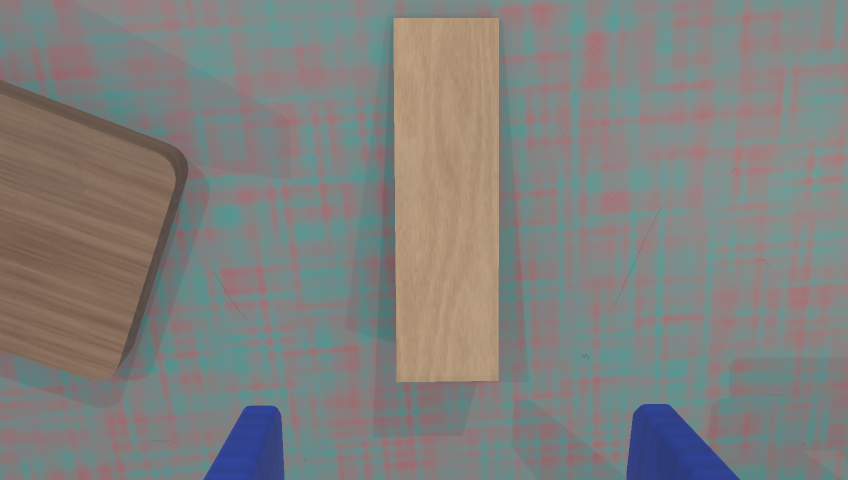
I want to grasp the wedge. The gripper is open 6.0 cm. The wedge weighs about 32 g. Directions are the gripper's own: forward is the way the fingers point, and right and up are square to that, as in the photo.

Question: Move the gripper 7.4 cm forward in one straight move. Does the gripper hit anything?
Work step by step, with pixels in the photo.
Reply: Path of the gripper's tip: [457, 446] to [437, 289]
Height above the table: 12.2 cm to 4.8 cm
Nothing is in the way.
Answer: No

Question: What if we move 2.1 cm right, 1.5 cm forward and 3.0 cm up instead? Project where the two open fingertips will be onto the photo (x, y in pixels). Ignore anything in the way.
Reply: [405, 251] and [733, 252]

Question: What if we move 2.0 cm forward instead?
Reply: [298, 390] and [600, 389]

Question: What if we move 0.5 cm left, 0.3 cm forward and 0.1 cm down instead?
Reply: [259, 442] and [597, 440]

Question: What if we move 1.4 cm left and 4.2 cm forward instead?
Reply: [251, 341] and [515, 340]

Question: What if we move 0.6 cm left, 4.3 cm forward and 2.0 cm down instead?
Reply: [288, 417] and [541, 416]

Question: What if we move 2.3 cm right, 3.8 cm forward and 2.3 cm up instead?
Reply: [412, 250] and [690, 250]
